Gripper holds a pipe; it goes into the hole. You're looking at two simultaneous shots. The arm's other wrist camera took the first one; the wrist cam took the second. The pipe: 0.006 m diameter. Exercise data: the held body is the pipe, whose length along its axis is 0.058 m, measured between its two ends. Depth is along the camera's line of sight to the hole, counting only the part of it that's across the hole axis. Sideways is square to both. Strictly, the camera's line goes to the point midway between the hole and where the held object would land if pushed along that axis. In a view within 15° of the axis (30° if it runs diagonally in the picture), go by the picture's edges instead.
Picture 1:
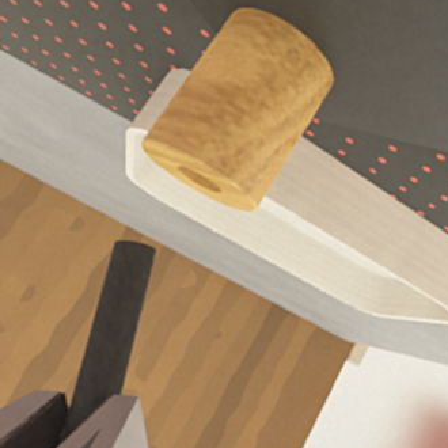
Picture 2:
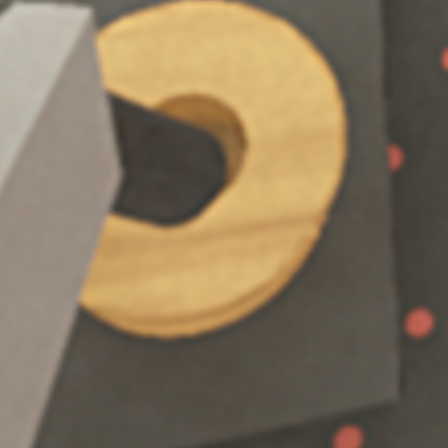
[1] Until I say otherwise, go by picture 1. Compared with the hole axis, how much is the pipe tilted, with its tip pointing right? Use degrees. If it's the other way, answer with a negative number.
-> -17
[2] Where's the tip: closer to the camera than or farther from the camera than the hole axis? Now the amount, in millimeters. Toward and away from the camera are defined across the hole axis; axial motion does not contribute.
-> Closer, 2 mm
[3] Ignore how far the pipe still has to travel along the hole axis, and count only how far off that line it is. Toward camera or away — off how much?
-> 2 mm toward the camera.
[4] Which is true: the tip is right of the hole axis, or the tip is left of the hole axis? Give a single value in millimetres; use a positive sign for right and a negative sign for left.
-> -2
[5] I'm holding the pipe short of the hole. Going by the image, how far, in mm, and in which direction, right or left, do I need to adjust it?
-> 2 mm, right
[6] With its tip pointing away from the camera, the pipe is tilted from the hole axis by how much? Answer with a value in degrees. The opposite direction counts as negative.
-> 12
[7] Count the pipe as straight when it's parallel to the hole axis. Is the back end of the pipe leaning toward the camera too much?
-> Yes
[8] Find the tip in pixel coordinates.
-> [135, 246]
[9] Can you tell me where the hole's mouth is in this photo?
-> [199, 179]
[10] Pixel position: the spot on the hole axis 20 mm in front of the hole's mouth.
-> [132, 281]
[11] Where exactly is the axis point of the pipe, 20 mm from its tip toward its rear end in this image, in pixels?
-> [102, 375]
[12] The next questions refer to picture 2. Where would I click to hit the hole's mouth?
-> [184, 153]
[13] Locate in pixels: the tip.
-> [178, 177]
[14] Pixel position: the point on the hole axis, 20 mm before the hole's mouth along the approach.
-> [174, 109]
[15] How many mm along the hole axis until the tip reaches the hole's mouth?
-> 15 mm
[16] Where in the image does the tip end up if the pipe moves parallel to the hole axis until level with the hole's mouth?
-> [184, 202]
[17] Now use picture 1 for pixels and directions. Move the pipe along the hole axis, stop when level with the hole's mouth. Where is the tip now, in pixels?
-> [187, 169]
